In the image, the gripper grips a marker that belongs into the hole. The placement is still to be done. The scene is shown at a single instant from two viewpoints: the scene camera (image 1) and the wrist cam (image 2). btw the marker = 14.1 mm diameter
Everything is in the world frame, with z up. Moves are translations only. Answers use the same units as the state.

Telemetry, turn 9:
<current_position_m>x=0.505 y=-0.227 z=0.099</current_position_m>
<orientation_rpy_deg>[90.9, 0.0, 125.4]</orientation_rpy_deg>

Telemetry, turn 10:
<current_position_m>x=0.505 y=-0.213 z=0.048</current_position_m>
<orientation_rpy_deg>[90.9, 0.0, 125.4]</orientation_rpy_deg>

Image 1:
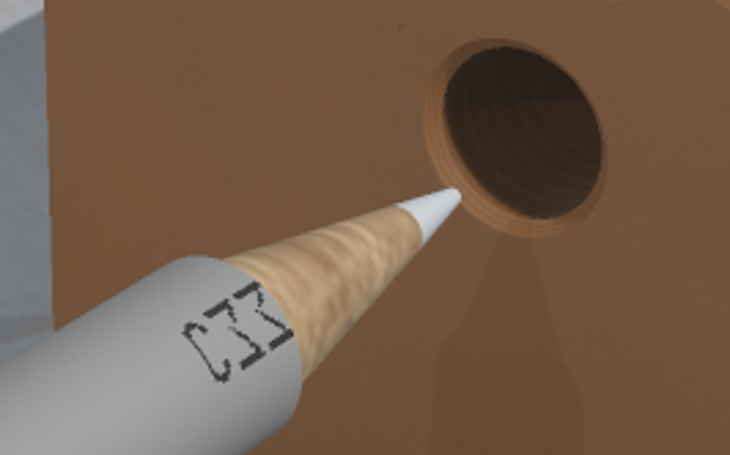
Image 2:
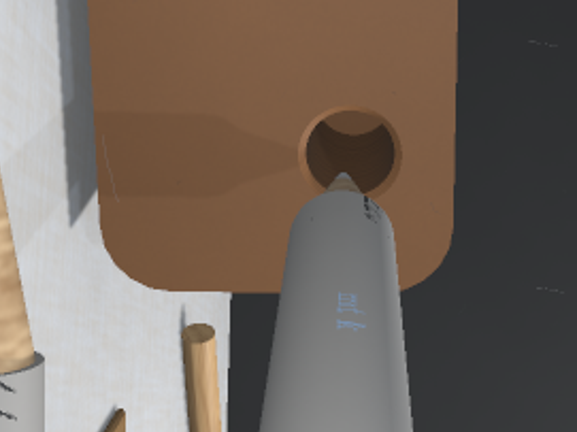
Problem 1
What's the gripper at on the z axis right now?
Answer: 0.048 m
